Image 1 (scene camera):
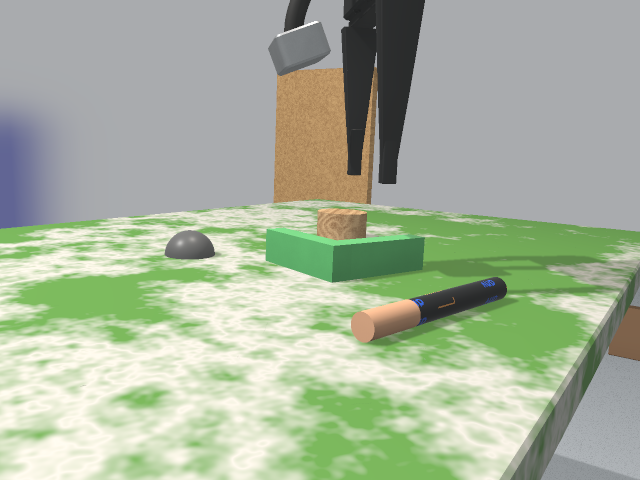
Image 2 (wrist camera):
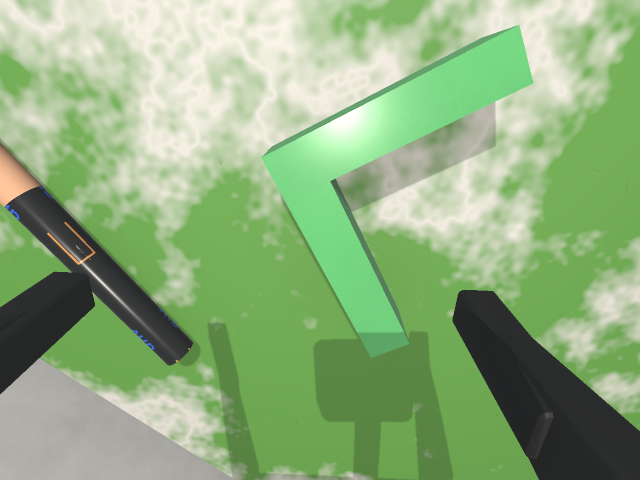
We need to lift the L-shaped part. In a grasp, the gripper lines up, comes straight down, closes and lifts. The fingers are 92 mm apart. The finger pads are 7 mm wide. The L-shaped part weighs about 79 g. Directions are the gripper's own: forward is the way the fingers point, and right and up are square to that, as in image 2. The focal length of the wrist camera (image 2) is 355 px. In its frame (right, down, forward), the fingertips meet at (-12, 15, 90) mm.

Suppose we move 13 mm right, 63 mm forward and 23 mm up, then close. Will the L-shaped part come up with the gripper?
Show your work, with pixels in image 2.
Open fingertips: (212, 158) and (445, 169)
Their height above the table: 14 mm
Way in: clear.
The fingers overlap it by 14 mm from their tips.
Width at the pads: 29 mm
Once gripped, the pads press on it about 25° from head-on.
Weight: about 79 g
Center of mass: (367, 192), 24 mm horizontally from the middle of where it's gripped
The pads can hold that.
Answer: Yes
